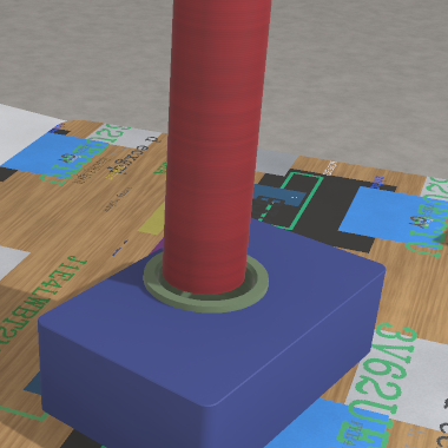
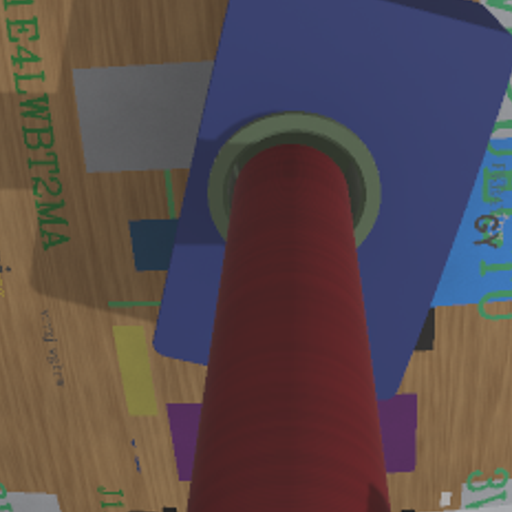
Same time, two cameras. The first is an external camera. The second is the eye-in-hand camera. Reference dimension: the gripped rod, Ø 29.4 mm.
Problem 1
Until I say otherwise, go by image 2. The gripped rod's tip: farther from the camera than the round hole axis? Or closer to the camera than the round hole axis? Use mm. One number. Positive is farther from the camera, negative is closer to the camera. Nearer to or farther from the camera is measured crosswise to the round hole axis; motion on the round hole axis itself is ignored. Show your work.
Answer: Image 2: tip at (291, 197), round hole at (294, 196)
Image 1: tip at (203, 273), round hole at (205, 274)
Let g be the gap along the axis, d the offset away from image 2's camera, and s the offset to the right in image 2
s ≈ -0.8 mm
In image 2 it looks 0.3 mm out along the axis: 0.42 g + 0.91 d = 0.3
In image 1 it looks 0.2 mm out along the axis: 0.87 g - 0.46 d - 0.17 s = 0.2
Solving: g = 0.2 mm, d = 0.2 mm
Answer: +0.2

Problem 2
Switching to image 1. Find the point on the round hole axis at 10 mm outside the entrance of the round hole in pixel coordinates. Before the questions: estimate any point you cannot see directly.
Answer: (207, 249)

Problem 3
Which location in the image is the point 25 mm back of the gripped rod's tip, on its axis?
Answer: (207, 209)

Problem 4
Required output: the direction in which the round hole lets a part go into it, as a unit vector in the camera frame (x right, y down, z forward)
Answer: [-0.01, 0.84, 0.54]

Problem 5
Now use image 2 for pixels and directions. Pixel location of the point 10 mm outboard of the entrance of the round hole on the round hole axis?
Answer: (294, 213)

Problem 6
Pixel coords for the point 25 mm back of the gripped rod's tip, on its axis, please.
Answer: (290, 243)

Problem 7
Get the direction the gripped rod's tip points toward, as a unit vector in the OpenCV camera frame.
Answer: [0.01, -0.31, 0.95]

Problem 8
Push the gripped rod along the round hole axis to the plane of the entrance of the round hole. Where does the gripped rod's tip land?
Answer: (291, 197)

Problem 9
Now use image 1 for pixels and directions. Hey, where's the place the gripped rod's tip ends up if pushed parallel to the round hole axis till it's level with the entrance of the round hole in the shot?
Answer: (203, 273)

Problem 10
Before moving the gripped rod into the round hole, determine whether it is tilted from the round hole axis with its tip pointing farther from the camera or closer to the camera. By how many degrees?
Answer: 0°
